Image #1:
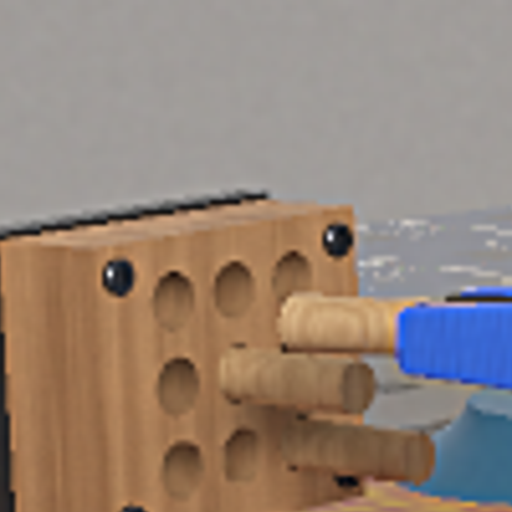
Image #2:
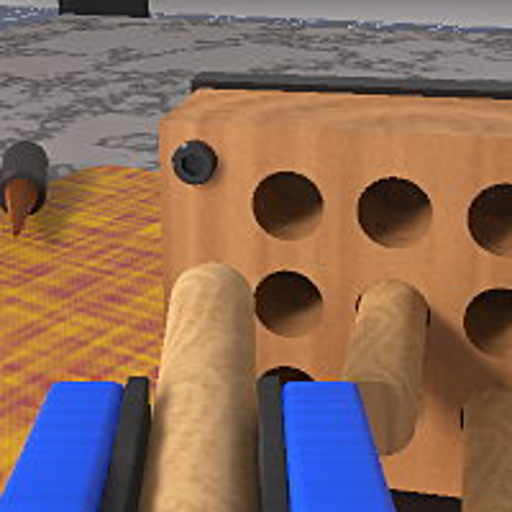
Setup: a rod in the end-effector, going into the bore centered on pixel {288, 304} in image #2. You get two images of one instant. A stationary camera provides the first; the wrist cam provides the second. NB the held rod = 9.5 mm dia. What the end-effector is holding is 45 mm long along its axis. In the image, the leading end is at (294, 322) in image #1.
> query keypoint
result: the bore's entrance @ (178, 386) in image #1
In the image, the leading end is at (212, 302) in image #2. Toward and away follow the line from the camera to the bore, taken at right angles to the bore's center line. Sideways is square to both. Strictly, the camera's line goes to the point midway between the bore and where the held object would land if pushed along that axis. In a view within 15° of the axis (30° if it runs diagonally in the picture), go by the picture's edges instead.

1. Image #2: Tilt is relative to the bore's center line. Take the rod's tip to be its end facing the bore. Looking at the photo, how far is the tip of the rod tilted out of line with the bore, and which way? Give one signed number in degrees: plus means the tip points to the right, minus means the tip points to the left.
-12°
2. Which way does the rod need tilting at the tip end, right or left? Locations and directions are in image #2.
Right
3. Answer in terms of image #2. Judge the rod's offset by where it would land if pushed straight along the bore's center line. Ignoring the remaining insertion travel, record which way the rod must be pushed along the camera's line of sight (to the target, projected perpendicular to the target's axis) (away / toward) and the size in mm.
Away, 11 mm
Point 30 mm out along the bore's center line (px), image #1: (304, 401)
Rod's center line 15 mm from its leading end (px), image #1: (373, 327)
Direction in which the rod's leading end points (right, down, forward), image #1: [-0.90, -0.07, 0.43]
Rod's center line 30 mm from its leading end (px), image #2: (203, 453)
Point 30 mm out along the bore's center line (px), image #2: (243, 411)
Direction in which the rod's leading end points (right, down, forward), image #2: [0.03, -0.21, 0.98]
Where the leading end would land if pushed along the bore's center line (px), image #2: (266, 211)
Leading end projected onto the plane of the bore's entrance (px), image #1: (160, 309)
